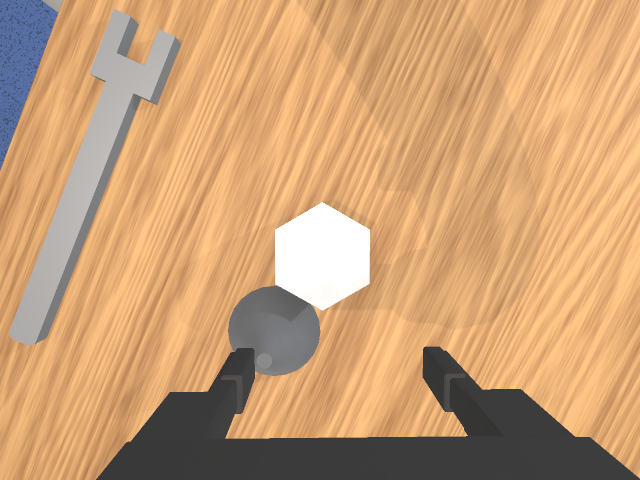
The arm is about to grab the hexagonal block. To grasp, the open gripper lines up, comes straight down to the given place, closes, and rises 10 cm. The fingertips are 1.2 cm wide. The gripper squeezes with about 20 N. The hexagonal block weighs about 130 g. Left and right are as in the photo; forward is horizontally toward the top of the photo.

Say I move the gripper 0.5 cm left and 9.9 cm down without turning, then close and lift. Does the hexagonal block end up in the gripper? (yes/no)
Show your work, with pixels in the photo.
Open fingertips: (270, 305) and (375, 305)
Their height above the table: 3.6 cm
Way in: clear.
The fingers overlap it by 0.3 cm from their tips.
They meet a corner or a slope.
That's too steep for friction to hold.
Answer: no

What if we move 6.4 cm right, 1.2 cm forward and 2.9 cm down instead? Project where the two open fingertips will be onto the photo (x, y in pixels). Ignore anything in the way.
(389, 316) and (531, 315)

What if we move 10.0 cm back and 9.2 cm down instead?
(277, 449) and (382, 448)

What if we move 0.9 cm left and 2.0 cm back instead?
(234, 407) and (400, 405)

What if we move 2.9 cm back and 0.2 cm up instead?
(255, 430) and (422, 428)
